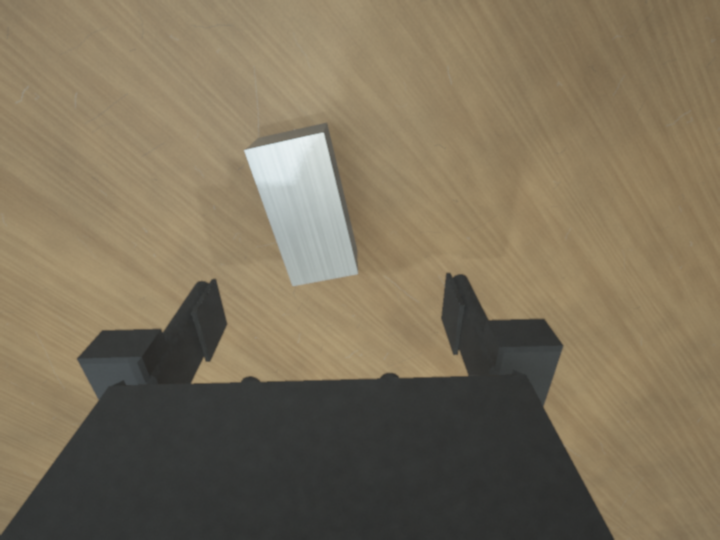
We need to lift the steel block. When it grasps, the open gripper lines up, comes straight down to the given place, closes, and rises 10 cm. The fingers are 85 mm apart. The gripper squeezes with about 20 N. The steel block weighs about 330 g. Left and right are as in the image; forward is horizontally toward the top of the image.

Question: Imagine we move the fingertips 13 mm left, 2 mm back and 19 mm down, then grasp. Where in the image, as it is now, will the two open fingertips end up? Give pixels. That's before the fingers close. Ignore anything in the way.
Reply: (207, 282) and (404, 276)

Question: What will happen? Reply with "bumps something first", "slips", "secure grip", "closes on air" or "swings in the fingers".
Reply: closes on air

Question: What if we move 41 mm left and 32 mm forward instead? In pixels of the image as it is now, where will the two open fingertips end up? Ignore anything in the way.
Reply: (84, 225) and (333, 219)

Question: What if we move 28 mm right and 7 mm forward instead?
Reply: (293, 286) and (518, 280)

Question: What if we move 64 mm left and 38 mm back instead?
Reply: (89, 375) and (285, 370)

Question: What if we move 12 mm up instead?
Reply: (212, 321) and (450, 314)

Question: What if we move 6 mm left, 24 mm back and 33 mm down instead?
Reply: (239, 302) and (411, 298)

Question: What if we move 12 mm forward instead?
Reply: (216, 275) and (446, 269)

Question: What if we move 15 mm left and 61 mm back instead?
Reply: (213, 409) and (395, 404)
